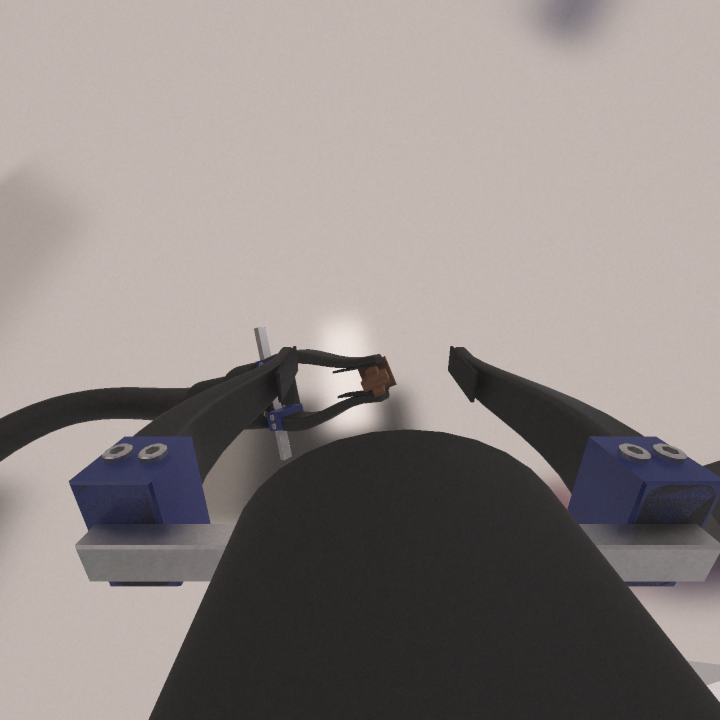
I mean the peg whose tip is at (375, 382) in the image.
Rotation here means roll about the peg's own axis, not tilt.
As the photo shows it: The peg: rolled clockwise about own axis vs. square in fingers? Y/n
No
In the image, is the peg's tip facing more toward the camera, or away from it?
Toward
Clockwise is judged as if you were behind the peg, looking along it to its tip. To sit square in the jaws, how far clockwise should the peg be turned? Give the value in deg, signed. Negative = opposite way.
-11
